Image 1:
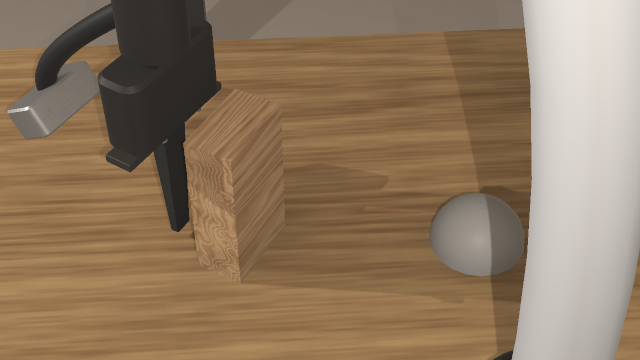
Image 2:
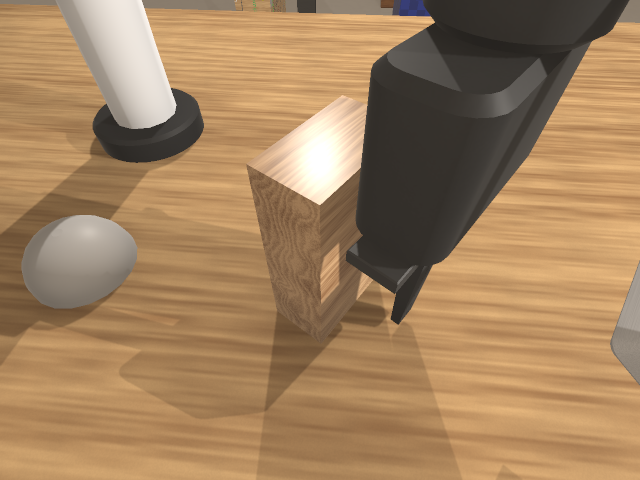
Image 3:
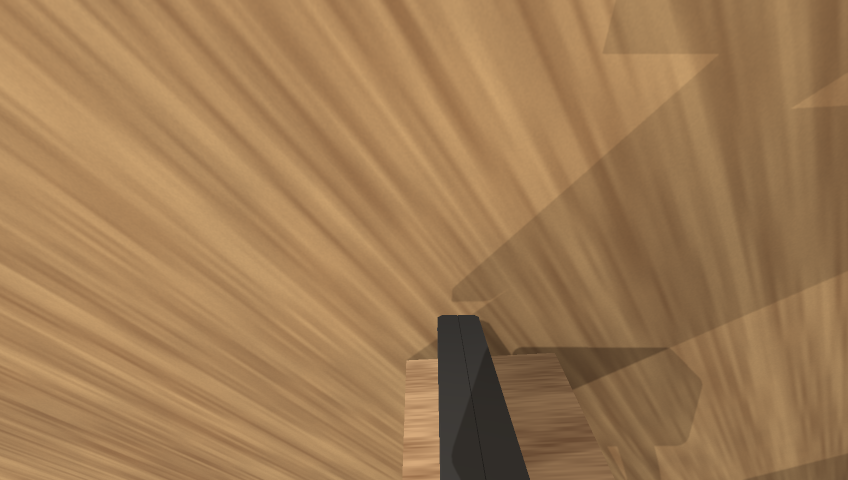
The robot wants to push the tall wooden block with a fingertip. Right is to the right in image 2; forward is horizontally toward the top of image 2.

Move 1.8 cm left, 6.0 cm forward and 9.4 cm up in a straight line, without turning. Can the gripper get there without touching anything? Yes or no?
No
